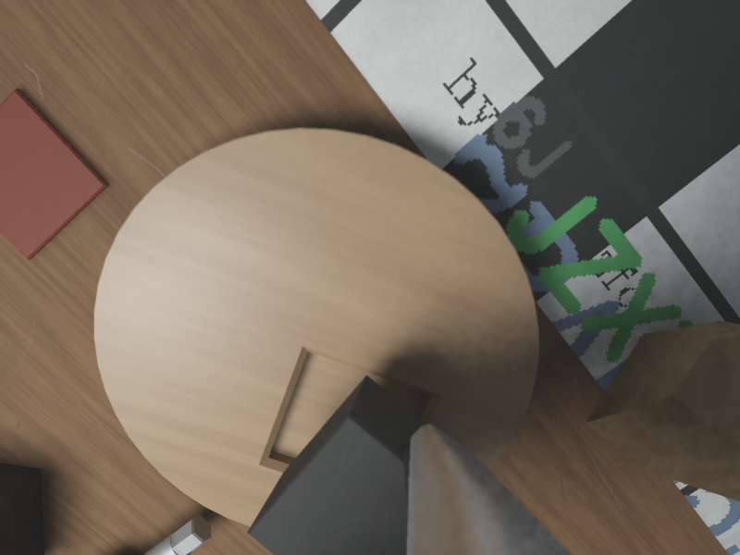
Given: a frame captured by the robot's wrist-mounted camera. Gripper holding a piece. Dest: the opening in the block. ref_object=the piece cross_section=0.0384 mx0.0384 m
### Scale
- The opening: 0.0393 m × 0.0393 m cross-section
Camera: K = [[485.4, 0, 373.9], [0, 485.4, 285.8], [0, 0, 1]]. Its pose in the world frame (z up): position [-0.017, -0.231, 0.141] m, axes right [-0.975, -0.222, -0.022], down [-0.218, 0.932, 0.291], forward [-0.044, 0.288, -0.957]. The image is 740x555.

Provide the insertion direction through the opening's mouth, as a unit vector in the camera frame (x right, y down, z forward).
[0.02, -0.29, 0.96]
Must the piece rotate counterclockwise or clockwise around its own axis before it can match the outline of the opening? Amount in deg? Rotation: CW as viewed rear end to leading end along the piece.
17° counterclockwise
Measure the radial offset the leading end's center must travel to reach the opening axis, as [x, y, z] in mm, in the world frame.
[9.7, -0.9, 0.0]
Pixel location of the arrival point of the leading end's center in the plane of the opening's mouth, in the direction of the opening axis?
(377, 440)
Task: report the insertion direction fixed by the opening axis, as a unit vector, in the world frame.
[0.00, 0.00, -1.00]
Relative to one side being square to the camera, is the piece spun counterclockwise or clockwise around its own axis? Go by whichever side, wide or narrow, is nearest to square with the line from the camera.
clockwise
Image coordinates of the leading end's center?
(377, 468)
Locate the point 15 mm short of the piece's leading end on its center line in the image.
(370, 498)
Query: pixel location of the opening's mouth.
(347, 431)
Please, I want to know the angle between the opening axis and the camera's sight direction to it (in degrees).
34
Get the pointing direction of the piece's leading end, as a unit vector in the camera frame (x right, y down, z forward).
[0.12, -0.13, 0.98]
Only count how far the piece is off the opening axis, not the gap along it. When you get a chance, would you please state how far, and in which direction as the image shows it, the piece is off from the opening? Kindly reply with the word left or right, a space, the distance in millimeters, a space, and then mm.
right 9.4 mm
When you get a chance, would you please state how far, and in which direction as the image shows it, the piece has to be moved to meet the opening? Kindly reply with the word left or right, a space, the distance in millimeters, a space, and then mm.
left 9.4 mm
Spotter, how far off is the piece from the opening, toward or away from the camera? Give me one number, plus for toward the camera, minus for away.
-2.3 mm
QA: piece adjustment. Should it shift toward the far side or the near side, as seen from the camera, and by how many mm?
Near side, 2.3 mm
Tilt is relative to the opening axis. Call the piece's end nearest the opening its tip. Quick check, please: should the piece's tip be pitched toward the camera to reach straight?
Yes
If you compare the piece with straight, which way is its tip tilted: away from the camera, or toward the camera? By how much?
Away from the camera, 9 degrees
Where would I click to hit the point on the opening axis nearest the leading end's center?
(343, 458)
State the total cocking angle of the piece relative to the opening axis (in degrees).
11
